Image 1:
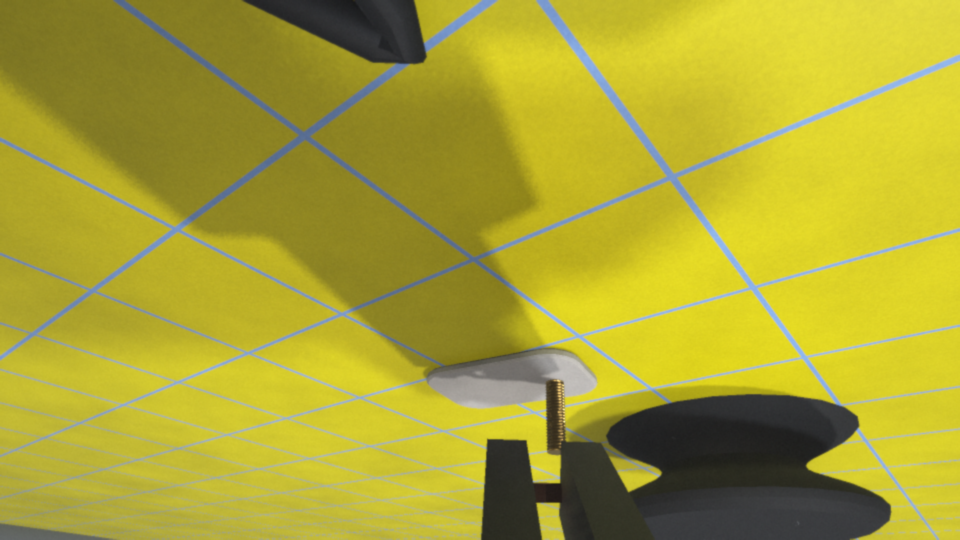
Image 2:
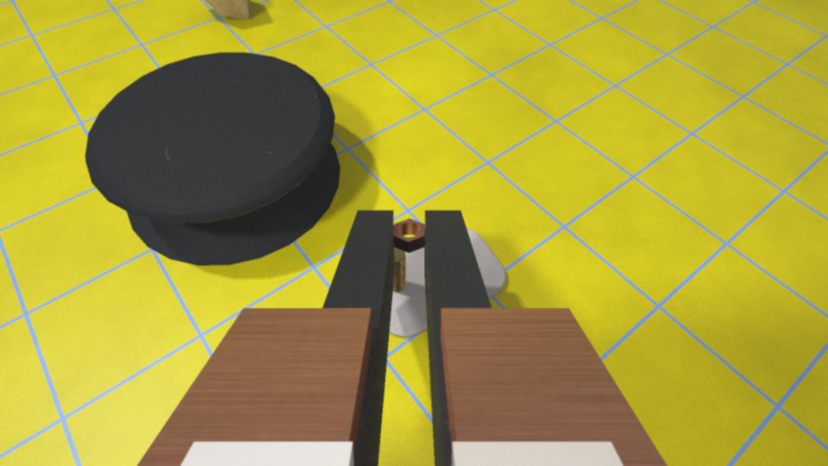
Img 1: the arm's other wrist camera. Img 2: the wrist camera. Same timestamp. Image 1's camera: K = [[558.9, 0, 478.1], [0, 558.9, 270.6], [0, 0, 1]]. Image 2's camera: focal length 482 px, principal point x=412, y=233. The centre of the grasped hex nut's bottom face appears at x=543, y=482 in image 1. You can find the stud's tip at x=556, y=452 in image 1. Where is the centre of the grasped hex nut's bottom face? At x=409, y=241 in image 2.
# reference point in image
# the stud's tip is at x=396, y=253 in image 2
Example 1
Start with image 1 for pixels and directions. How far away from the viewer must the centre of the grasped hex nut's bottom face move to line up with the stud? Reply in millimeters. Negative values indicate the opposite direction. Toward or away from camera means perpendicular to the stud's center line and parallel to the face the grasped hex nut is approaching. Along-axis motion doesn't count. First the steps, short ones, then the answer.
Image 1: leading end at x=543, y=482, stud at x=556, y=452
Image 2: leading end at x=409, y=241, stud at x=396, y=253
Let g be the gap along the axis, d the offset away from image 1's camera, and s the offset to the right in image 1
s ≈ -4.0 mm
In image 1 it looks 8.1 mm out along the axis: 0.97 g + 0.26 d = 8.1
In image 2 it looks 3.7 mm out along the axis: 0.55 g + 0.83 d - 0.05 s = 3.7
Solving: g = 8.8 mm, d = -1.6 mm
Answer: 1.6
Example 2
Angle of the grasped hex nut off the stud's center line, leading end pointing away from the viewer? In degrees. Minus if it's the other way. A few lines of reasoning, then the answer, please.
If it were straight, the grasped hex nut would be seen about 78° from end-on
It's seen about 91° from end-on
Its back end leans 91 - 78 = 13° away from the viewer, so its leading end points toward the viewer
Answer: -13
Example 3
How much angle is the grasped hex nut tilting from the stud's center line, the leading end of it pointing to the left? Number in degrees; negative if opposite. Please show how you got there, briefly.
Leading end at x=543, y=482
10 mm back along its center line: x=544, y=521
If it were straight, that would be at x=543, y=521
The difference has a component of 0.5 px to the right
At about 3.67 px/mm, that's 0.5 / 3.67 = 0.1 mm
Its back end leans asin(0.1 / 10) = 1° that way, so its leading end points to the left
Answer: 1
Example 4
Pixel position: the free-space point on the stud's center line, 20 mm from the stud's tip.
x=558, y=527
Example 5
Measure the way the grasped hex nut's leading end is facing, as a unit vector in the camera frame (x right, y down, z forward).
[0.01, -0.94, 0.34]
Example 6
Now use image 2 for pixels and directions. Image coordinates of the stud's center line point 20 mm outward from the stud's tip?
x=395, y=217
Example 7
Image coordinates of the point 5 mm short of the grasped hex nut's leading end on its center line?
x=409, y=229
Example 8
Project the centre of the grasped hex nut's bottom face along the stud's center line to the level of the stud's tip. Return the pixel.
x=409, y=257
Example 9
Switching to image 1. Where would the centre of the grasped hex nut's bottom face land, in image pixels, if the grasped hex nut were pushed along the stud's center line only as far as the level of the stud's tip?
x=542, y=450
